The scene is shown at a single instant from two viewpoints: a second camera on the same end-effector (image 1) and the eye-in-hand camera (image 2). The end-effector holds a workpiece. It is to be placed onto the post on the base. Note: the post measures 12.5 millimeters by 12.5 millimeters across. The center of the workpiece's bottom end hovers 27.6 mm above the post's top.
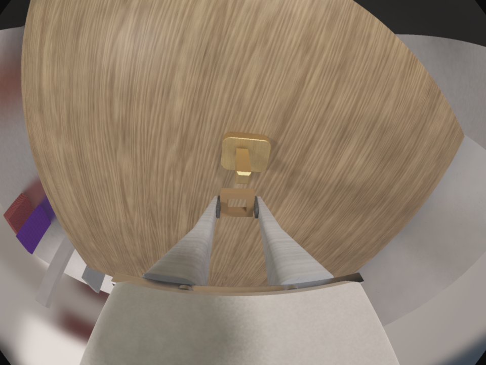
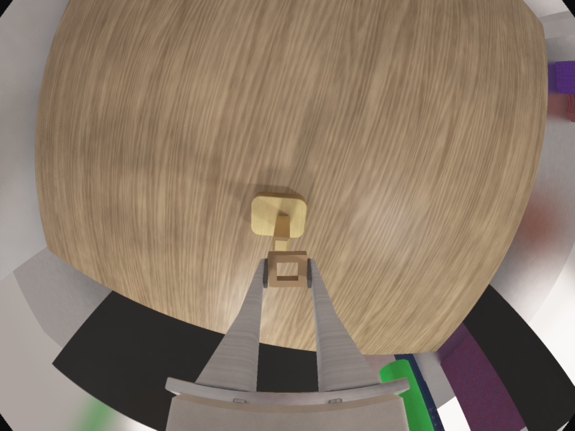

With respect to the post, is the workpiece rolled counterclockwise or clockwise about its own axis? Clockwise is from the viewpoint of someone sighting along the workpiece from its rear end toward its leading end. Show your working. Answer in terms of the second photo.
Across its leading end, its midline runs from (268, 267) to (306, 266)
Matched to the post, that would run from (268, 265) to (305, 268)
So it's rolled about 5° counterclockwise
So: Counterclockwise
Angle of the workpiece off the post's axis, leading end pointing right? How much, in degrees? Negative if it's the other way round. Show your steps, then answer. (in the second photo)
Leading end at (287, 267)
10 mm back along its center line: (287, 275)
If it were straight, that would be at (287, 276)
The difference has a component of 0.4 px right
At about 1.68 px/mm, that's 0.4 / 1.68 = 0.2 mm
Its rear end leans asin(0.2 / 10) = 1° that way, so its leading end points left
So: -1
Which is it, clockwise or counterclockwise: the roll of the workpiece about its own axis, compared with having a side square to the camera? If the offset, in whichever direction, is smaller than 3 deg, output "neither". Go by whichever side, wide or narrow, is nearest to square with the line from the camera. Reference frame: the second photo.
neither
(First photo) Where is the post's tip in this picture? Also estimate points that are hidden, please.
(243, 179)
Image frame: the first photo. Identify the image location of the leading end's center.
(237, 200)
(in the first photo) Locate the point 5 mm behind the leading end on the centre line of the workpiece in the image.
(237, 205)
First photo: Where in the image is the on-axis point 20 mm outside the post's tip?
(244, 194)
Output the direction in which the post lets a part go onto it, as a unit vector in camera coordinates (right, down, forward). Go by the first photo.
[-0.04, -0.59, 0.81]
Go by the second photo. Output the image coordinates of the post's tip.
(280, 245)
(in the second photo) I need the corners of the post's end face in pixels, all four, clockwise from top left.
(275, 240), (286, 241), (286, 251), (274, 250)
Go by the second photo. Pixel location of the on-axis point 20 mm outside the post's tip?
(279, 260)
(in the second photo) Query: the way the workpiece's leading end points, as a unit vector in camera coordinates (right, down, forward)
[-0.01, -0.31, 0.95]
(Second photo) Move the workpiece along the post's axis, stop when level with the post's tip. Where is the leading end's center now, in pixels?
(287, 246)
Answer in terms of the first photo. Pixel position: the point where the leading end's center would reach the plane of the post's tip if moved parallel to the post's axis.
(236, 178)
